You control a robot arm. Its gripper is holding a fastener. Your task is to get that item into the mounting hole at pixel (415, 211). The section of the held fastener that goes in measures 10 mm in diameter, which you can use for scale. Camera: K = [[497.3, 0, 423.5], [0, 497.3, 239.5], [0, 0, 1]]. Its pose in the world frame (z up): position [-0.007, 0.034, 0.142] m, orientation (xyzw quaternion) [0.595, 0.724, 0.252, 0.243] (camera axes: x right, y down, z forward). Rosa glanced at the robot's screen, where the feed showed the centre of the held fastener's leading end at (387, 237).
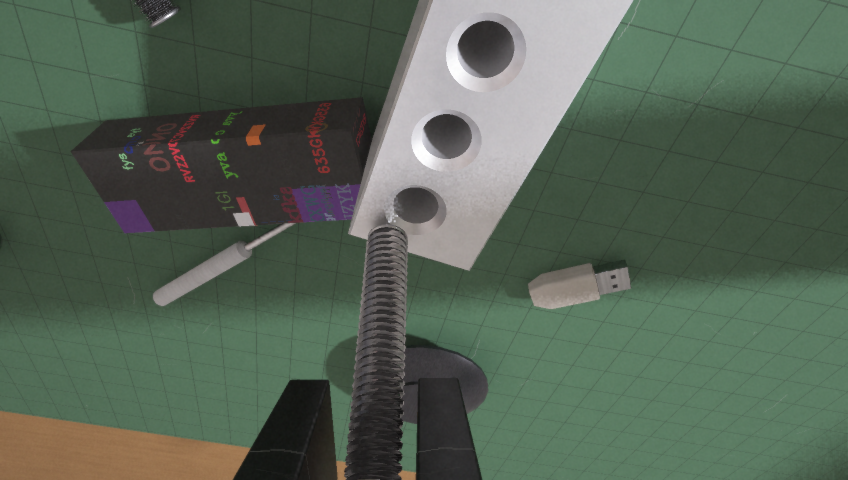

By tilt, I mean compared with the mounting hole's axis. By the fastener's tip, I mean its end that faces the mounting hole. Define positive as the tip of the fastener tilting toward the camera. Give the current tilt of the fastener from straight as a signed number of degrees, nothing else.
5.5
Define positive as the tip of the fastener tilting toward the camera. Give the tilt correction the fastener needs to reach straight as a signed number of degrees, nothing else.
-5.5
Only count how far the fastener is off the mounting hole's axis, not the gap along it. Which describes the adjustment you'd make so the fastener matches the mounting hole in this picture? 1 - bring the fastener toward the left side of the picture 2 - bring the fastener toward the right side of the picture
2
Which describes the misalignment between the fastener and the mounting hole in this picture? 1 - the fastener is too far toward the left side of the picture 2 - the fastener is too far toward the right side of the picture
1
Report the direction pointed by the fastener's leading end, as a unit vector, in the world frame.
[-0.09, -0.07, -0.99]
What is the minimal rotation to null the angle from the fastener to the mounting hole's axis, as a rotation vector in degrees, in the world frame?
[4, -5, 0]
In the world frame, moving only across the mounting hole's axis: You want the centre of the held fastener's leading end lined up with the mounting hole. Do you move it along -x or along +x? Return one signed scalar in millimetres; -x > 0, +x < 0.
7.7
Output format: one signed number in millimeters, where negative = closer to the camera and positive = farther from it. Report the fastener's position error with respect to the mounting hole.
7.5
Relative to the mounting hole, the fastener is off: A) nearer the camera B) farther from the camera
B
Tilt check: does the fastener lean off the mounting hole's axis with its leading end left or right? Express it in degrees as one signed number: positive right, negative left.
-4.0
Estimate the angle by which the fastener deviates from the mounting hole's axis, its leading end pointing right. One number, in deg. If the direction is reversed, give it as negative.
-4.0
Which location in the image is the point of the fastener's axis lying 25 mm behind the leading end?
(382, 324)
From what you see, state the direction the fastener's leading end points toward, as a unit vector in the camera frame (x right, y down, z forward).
[-0.01, -0.73, 0.68]
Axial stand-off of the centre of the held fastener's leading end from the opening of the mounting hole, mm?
2.1 mm
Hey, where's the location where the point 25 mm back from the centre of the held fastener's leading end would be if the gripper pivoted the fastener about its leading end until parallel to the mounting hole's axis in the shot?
(374, 316)
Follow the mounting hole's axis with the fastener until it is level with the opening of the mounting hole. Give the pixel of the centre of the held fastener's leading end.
(388, 231)
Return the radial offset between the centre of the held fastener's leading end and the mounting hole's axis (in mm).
9.4
